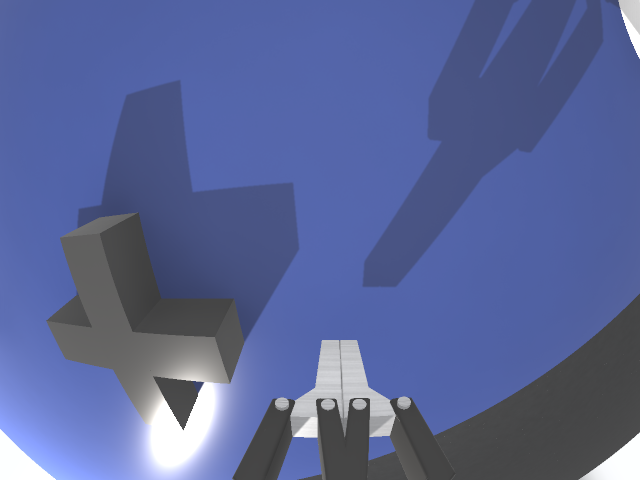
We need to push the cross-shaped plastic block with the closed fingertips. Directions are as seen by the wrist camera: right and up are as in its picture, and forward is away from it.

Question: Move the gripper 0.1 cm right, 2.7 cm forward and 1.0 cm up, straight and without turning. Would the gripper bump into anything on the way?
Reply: Yes.
